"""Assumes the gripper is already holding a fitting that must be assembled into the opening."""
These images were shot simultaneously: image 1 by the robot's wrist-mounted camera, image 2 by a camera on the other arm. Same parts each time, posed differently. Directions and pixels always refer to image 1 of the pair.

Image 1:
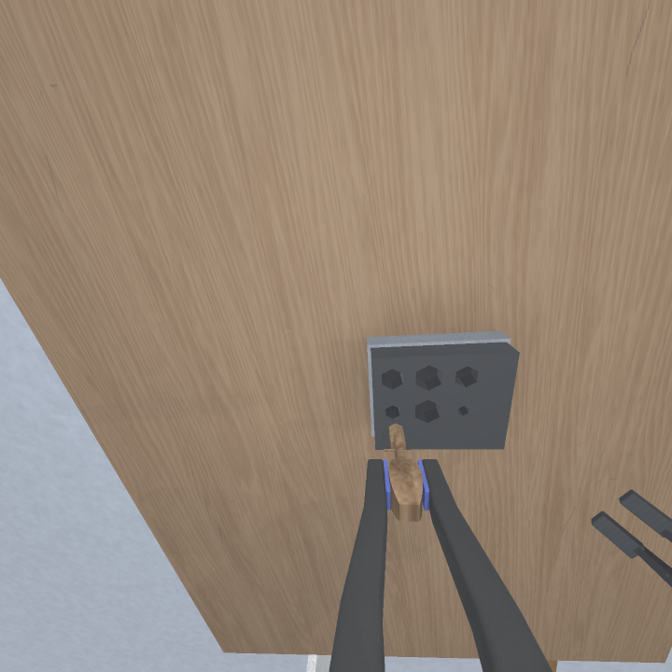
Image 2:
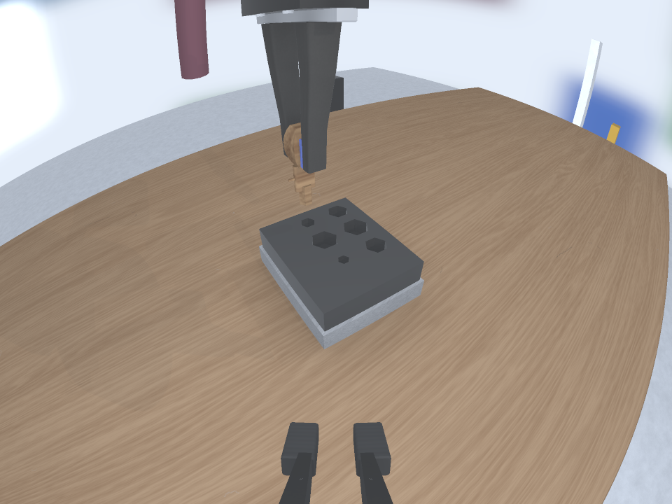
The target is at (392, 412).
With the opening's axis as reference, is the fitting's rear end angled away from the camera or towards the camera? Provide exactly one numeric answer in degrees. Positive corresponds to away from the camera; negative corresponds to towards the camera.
0
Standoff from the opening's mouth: 16.0 mm

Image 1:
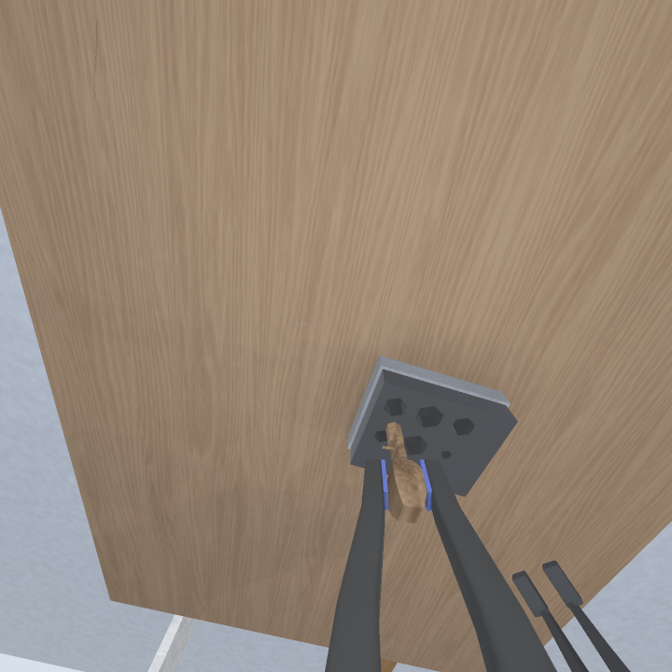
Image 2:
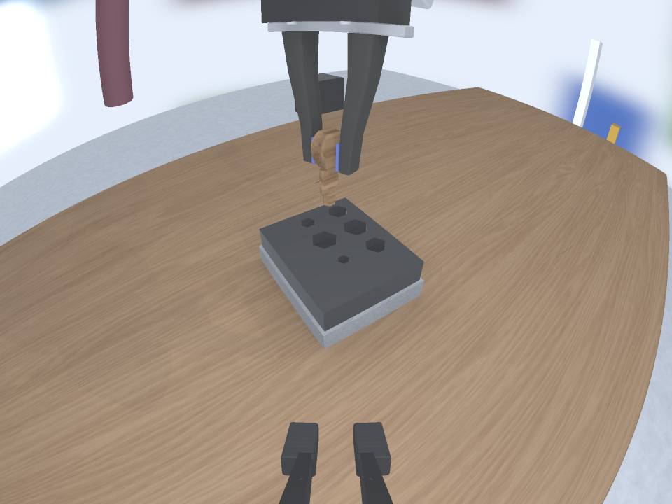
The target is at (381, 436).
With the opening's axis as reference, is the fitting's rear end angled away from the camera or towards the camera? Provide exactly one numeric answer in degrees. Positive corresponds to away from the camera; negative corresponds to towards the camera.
1
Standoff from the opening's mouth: 9.7 mm
